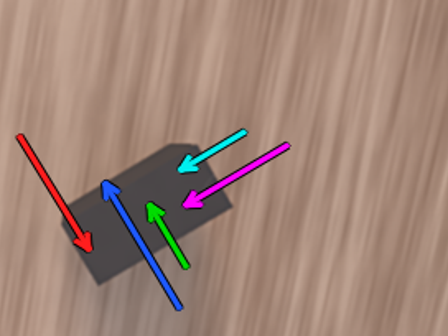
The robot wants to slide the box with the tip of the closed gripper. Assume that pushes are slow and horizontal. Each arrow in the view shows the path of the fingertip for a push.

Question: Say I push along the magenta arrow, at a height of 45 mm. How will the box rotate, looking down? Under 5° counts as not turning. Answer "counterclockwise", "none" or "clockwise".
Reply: clockwise
